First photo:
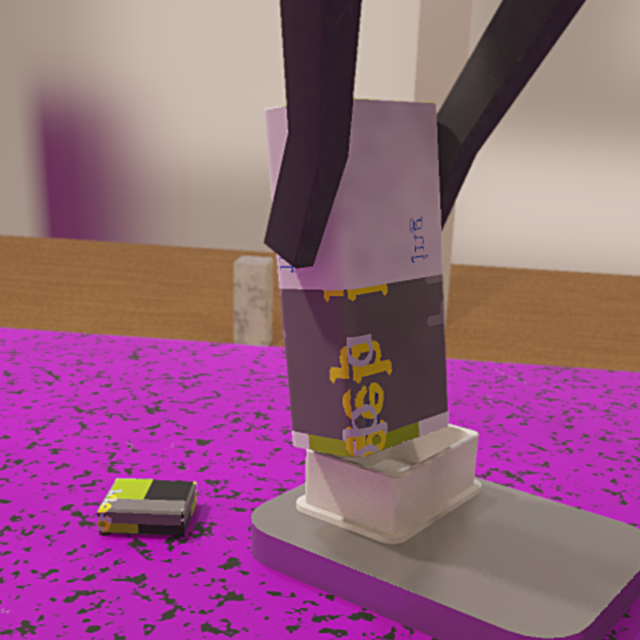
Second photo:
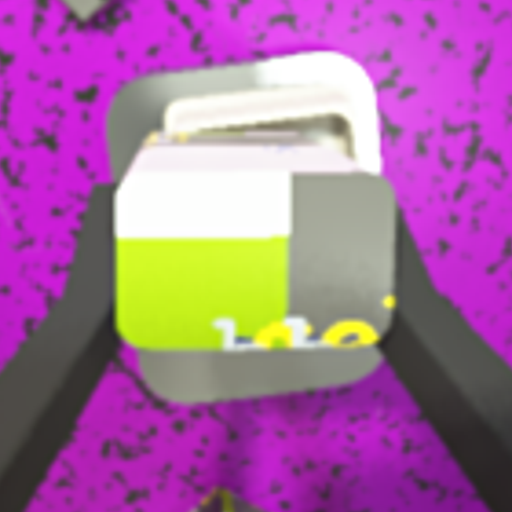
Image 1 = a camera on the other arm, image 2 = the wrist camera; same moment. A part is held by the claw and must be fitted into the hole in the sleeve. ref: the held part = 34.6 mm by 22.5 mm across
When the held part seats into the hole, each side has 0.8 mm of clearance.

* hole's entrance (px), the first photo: (395, 440)
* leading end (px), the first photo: (372, 434)
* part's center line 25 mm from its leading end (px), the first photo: (366, 328)
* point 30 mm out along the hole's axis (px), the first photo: (403, 320)
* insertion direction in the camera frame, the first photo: [-0.05, 0.93, 0.36]
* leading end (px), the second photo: (226, 186)
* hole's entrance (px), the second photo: (272, 175)
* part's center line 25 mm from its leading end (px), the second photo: (233, 204)
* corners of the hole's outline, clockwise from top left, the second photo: (180, 130), (351, 108), (360, 217), (193, 239)
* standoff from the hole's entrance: 4.3 mm
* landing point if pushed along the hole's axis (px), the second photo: (225, 180)
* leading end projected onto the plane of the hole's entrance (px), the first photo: (371, 451)
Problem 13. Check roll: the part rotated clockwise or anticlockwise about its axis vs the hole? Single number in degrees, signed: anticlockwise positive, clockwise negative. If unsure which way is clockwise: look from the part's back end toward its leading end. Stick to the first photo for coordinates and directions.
-7
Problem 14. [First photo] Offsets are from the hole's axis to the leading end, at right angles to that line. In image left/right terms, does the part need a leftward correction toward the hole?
No
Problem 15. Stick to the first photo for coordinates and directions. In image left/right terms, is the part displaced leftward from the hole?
Yes
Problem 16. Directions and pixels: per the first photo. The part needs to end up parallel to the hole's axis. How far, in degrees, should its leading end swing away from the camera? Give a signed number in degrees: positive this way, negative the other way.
+6
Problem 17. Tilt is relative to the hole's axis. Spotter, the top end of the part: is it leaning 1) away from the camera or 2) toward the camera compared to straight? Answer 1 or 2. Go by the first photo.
1
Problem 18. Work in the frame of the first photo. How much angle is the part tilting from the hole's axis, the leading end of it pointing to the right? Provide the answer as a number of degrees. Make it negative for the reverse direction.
+7
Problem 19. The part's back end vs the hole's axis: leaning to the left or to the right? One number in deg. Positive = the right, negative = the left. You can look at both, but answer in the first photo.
-7
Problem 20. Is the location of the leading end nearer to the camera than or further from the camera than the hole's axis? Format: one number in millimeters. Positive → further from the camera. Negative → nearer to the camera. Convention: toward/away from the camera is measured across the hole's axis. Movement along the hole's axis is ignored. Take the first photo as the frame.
-8.3
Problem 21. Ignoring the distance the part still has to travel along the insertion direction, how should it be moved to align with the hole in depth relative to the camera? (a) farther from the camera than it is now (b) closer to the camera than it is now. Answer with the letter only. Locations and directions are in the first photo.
a
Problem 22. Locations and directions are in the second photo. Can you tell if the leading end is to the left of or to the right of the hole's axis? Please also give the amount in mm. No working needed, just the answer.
9.9 mm left
